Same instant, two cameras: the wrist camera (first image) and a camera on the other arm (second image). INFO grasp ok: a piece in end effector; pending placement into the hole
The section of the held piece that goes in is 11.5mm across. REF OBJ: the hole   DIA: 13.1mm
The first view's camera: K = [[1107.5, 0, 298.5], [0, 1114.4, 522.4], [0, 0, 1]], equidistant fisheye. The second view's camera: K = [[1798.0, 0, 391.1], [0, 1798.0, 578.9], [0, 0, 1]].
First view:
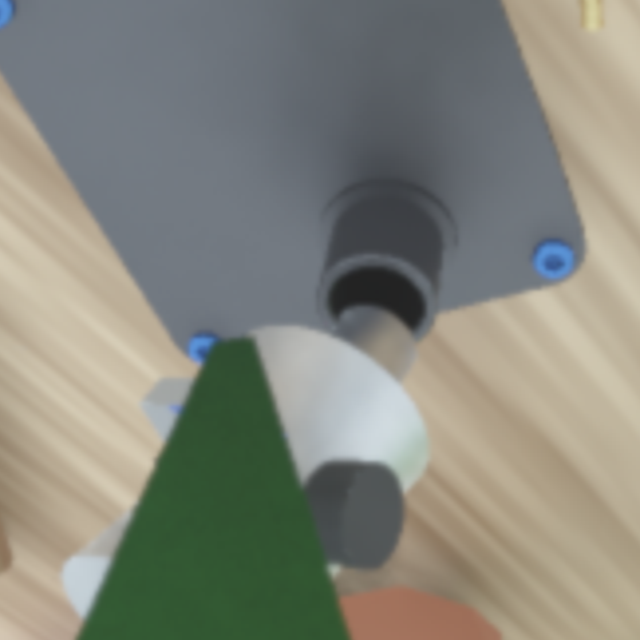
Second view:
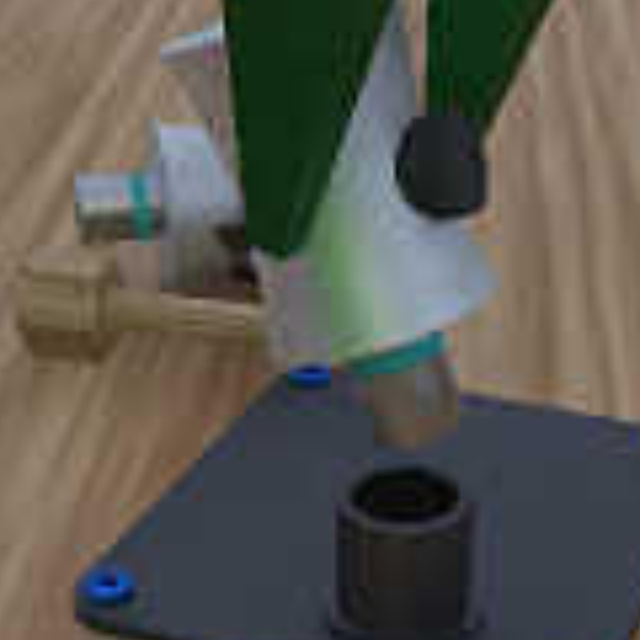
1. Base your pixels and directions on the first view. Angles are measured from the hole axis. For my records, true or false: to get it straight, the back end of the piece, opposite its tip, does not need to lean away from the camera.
True

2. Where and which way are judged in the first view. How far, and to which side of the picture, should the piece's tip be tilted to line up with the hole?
20° to the left

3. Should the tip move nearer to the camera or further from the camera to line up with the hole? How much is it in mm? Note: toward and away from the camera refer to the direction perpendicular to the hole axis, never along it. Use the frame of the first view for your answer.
1.6 mm further

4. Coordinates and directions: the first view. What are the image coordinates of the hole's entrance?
x=376, y=307

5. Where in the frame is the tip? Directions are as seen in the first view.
x=378, y=338

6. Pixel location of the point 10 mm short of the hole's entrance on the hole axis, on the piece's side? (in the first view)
x=368, y=353

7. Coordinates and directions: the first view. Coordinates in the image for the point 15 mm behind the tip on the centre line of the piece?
x=324, y=415

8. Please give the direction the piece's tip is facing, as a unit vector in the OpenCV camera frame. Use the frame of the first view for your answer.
[0.48, -0.73, 0.49]

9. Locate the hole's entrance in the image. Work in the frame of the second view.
x=405, y=494

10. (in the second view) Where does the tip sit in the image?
x=421, y=430

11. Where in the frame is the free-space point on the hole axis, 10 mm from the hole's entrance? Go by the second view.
x=406, y=421

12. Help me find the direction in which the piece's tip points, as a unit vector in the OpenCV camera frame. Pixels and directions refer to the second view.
[0.31, 0.88, 0.36]

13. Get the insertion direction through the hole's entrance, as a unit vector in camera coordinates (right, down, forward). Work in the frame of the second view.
[-0.01, 0.84, 0.54]

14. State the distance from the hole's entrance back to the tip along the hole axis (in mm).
8.6

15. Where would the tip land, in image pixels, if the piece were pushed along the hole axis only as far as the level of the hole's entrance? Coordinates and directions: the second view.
x=420, y=493

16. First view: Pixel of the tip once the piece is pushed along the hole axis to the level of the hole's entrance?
x=385, y=299
